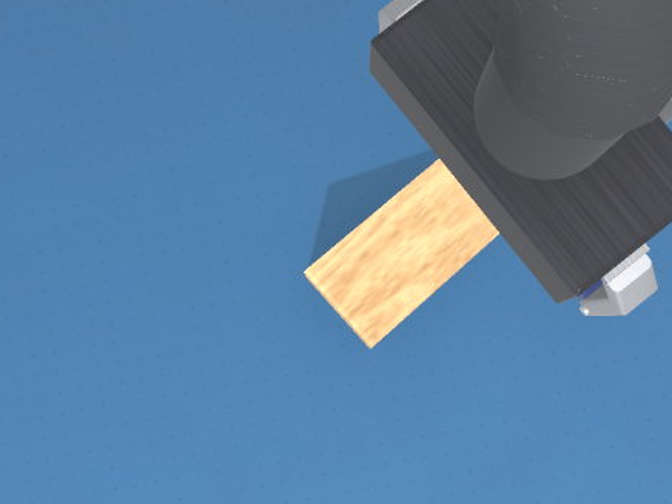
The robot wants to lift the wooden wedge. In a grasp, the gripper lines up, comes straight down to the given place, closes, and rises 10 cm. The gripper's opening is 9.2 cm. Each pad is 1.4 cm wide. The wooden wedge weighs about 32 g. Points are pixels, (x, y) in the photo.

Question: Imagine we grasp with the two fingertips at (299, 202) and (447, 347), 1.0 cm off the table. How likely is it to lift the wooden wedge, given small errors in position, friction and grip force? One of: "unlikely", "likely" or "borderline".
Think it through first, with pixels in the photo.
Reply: Way in: clear.
The fingers overlap it by 1.2 cm from their tips.
Width at the pads: 4.4 cm
Once gripped, the pads press on it head-on.
Weight: about 32 g
Center of mass: (390, 265), 0.9 cm horizontally from the middle of where it's gripped
The pads can hold that.
Answer: likely
